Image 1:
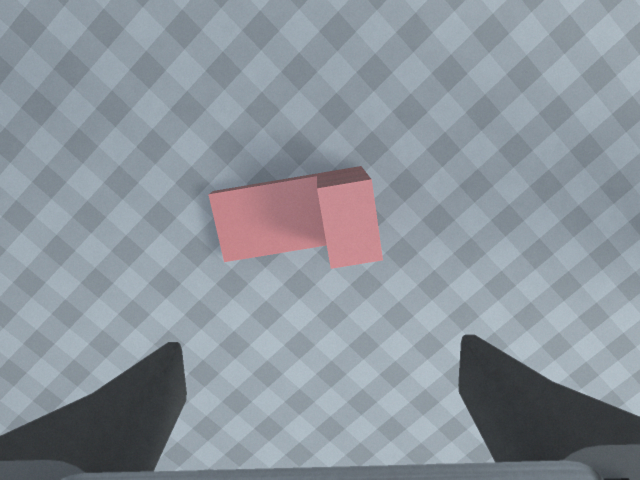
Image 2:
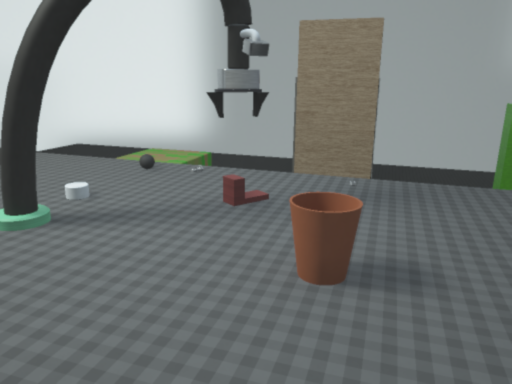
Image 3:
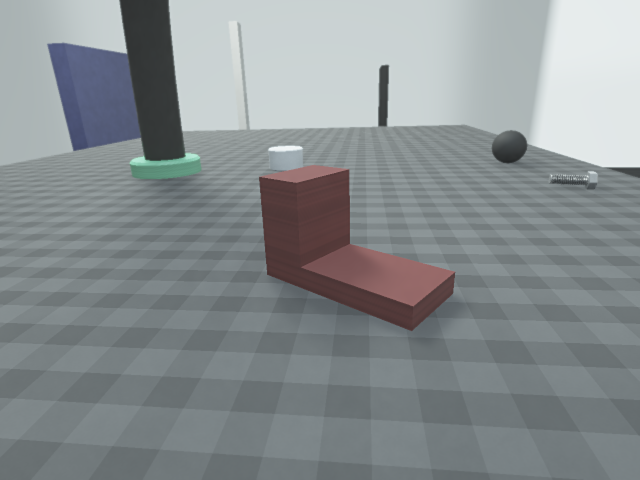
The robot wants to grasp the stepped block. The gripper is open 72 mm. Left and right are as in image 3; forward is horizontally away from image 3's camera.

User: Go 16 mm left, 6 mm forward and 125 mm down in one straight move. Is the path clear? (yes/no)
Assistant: yes
